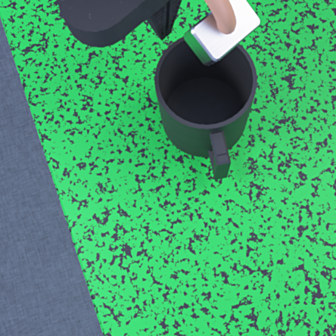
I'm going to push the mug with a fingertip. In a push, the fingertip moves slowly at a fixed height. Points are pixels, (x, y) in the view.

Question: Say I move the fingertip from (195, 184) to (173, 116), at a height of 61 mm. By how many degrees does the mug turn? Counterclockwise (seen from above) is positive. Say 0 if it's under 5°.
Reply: -29
